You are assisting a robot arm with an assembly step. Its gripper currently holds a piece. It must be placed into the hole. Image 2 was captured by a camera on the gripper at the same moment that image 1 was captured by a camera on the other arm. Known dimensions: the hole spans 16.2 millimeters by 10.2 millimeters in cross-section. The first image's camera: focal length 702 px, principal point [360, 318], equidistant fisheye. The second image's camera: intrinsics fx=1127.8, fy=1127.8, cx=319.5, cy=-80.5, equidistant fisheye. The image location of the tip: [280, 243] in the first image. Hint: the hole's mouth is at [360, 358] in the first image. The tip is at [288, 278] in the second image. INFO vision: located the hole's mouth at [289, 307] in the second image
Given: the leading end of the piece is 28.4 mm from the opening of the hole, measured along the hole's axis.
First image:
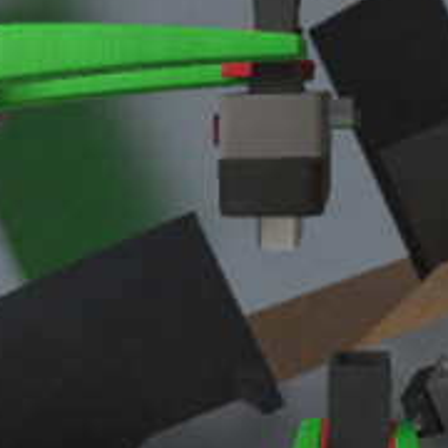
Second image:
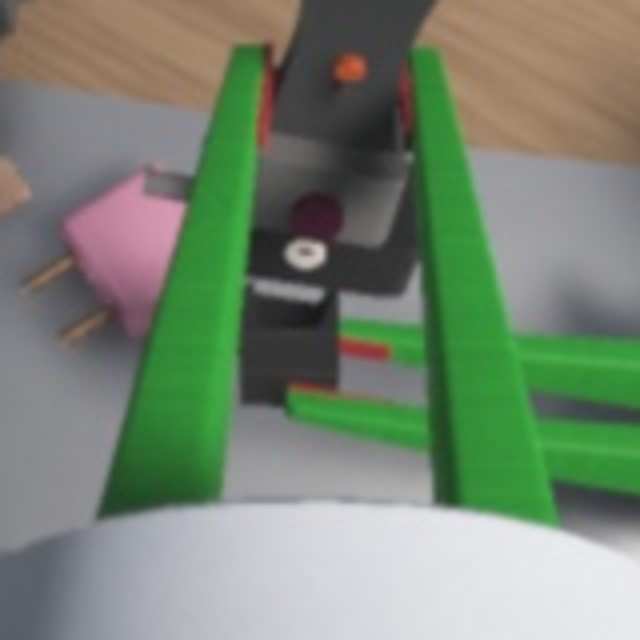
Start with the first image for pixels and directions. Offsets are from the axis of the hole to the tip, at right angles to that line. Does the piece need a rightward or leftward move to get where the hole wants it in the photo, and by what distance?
Rightward, 20.4 mm
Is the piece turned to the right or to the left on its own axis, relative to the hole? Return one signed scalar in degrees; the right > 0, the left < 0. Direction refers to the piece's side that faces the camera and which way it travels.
0
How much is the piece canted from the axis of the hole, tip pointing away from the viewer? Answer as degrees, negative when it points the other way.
11
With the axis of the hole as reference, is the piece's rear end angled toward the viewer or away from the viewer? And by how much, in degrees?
11 deg toward
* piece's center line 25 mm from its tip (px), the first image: [278, 141]
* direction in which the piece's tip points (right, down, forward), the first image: [-0.01, 0.94, 0.35]
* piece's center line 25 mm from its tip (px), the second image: [315, 175]
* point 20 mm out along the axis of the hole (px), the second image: [288, 237]
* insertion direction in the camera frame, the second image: [-0.01, 0.90, 0.44]
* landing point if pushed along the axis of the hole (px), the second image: [289, 381]
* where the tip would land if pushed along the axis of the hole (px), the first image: [279, 356]
